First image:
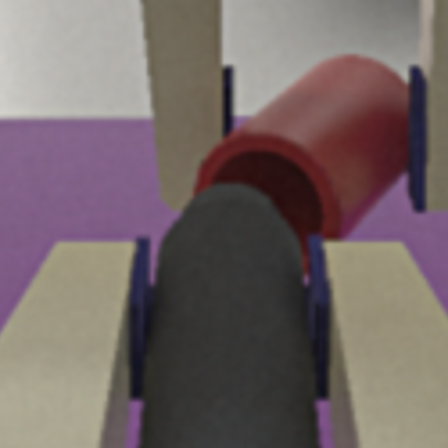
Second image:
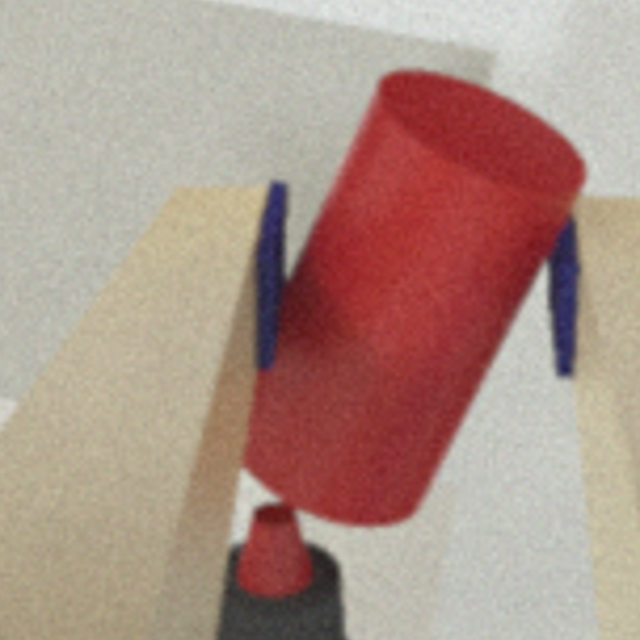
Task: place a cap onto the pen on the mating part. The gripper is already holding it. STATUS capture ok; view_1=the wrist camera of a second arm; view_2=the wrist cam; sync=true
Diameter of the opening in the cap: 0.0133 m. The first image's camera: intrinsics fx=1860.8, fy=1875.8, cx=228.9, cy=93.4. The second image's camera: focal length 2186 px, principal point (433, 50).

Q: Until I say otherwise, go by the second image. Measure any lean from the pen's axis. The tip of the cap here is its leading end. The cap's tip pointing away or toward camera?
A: away

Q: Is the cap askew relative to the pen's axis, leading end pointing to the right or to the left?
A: Left

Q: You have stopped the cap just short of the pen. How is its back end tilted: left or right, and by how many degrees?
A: Right, 22°

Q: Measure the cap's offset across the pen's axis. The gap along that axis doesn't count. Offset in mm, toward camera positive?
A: -1 mm

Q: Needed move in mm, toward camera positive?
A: 1 mm

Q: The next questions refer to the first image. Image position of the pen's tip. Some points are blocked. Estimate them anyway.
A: (229, 214)

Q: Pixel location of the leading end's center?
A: (264, 209)

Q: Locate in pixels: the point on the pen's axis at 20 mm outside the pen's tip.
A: (229, 152)

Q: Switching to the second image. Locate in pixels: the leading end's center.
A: (323, 459)

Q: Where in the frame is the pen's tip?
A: (274, 513)

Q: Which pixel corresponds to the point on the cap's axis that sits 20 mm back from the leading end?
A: (423, 252)

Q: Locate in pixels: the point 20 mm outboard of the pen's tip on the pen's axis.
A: (274, 289)

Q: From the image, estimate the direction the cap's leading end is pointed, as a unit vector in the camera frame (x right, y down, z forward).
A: [-0.40, 0.85, 0.34]

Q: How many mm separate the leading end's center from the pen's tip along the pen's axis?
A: 4 mm

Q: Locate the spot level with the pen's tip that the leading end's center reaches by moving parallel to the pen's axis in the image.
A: (323, 507)

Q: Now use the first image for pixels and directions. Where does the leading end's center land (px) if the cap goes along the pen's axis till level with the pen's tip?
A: (265, 223)
